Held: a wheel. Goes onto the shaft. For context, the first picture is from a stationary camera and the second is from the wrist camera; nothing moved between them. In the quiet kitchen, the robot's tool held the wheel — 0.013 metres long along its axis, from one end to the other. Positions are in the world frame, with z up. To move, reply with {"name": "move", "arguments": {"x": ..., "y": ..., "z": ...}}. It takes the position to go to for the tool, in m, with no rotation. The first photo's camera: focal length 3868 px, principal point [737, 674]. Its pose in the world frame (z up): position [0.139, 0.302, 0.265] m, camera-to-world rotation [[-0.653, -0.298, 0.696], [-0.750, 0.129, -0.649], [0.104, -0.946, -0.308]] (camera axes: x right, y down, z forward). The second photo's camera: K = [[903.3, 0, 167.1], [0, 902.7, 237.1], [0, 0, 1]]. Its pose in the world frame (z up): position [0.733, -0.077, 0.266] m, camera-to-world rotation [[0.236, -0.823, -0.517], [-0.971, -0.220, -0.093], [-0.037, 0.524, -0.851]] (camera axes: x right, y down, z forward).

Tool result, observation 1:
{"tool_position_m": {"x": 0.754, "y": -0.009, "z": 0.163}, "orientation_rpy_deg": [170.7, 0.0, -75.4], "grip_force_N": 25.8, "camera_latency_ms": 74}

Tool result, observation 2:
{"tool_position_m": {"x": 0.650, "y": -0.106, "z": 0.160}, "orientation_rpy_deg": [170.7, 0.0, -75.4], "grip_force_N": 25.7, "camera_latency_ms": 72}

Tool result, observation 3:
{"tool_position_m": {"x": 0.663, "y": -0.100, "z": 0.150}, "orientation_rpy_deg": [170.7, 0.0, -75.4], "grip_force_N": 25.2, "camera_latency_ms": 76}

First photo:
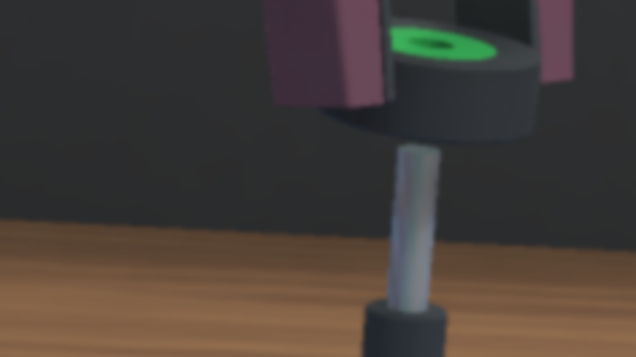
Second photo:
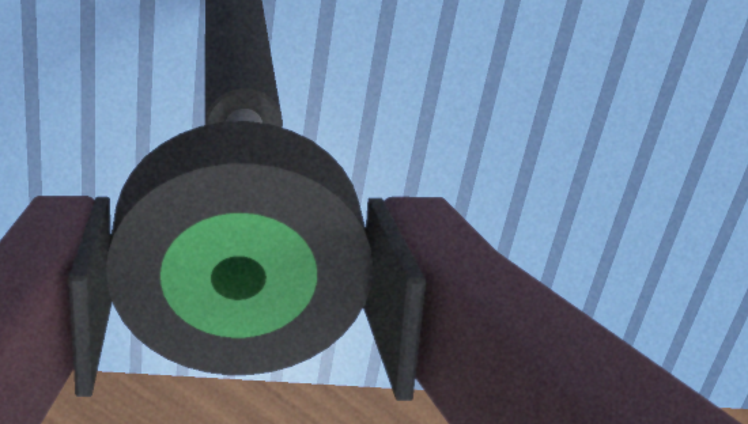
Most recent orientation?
[170.7, 0.0, -75.4]
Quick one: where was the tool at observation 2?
{"x": 0.650, "y": -0.106, "z": 0.160}
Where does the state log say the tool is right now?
{"x": 0.663, "y": -0.100, "z": 0.150}
